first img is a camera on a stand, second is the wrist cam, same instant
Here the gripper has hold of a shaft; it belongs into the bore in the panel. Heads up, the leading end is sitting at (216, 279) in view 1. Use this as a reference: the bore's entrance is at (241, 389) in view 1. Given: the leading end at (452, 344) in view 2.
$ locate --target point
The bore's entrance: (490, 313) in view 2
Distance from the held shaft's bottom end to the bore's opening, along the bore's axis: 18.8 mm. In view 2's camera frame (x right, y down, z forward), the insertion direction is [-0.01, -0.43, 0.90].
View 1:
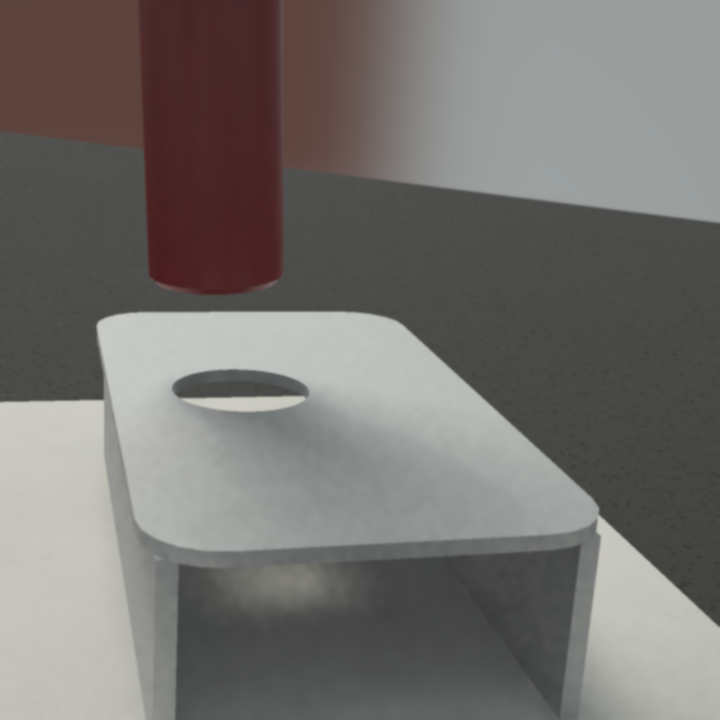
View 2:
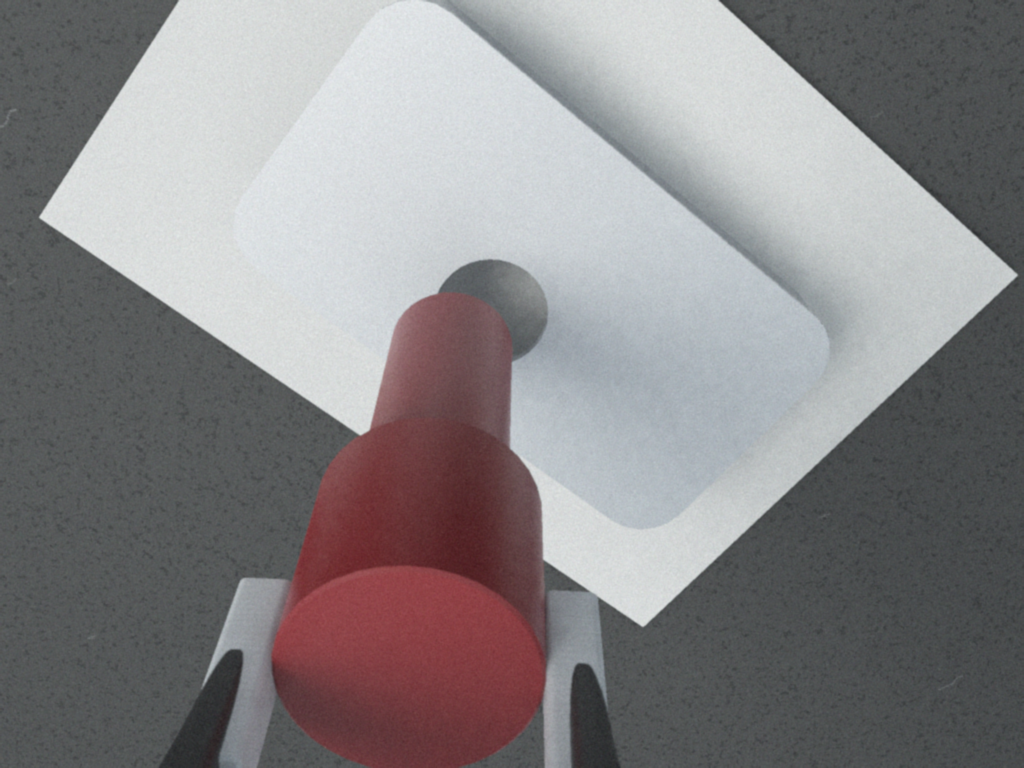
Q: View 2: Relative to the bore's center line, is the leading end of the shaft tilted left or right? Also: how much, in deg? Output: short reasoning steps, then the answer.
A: Leading end at (452, 344)
50 mm back along its center line: (433, 485)
If it were straight, that would be at (438, 470)
The difference has a component of 4.3 px left
At about 6.29 px/mm, that's 4.3 / 6.29 = 0.7 mm
Its tail end leans asin(0.7 / 50) = 1° that way, so its leading end points right
Answer: right, 1°

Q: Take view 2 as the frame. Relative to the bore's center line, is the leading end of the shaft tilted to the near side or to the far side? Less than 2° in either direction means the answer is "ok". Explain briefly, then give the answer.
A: If it were straight, the shaft would be seen about 24° from end-on
It's seen about 27° from end-on
Its tail end leans 27 - 24 = 3° to the far side, so its leading end points to the near side
Answer: near side
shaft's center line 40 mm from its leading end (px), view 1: (212, 51)
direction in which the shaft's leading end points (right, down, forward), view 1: [-0.02, 0.95, 0.31]
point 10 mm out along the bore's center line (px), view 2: (490, 331)
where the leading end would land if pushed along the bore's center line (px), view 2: (455, 310)
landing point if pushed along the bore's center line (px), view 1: (213, 378)

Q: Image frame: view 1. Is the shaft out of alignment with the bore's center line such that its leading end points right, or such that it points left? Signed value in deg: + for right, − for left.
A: 3

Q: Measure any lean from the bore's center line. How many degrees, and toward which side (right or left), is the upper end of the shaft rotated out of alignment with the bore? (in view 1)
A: 3° to the left
